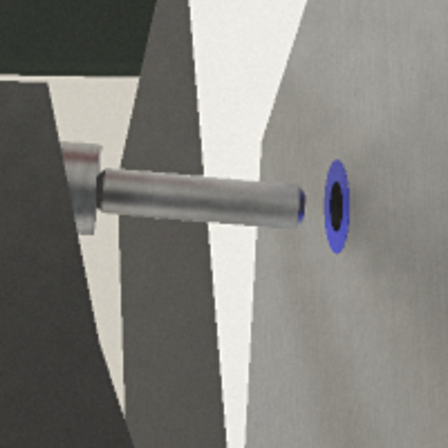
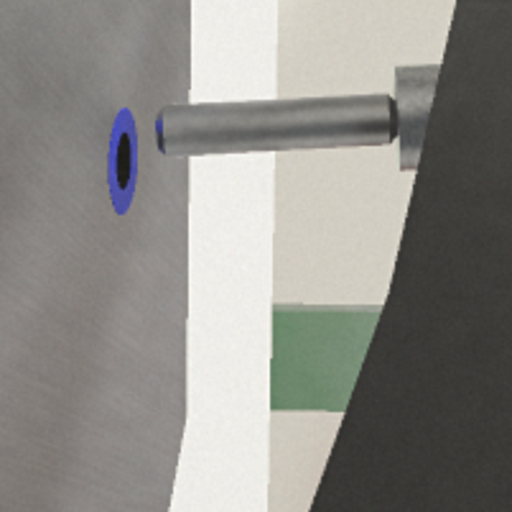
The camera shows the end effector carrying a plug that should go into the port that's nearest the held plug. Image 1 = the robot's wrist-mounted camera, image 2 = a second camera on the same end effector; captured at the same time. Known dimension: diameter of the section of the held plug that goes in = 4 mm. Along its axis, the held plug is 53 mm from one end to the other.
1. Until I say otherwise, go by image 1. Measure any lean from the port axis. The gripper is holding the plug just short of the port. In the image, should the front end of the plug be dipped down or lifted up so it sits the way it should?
up
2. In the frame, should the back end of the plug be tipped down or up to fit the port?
down
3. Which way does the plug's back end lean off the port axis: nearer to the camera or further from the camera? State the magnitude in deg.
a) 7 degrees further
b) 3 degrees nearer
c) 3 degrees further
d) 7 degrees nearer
a
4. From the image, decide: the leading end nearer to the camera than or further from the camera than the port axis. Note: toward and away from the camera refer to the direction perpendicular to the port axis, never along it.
Further
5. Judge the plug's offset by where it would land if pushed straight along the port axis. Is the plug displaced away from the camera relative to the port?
Yes
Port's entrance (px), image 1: [336, 206]
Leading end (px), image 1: [302, 207]
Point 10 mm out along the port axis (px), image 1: [220, 204]
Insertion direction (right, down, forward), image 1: [1.00, 0.02, 0.02]
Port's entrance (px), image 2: [123, 161]
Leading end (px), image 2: [158, 131]
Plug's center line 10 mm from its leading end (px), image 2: [291, 124]
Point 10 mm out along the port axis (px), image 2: [257, 163]
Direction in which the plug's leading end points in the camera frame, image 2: [-0.99, 0.05, -0.14]
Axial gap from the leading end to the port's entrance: 2.3 mm
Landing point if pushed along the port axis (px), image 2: [127, 131]
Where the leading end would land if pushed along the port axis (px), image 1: [329, 208]
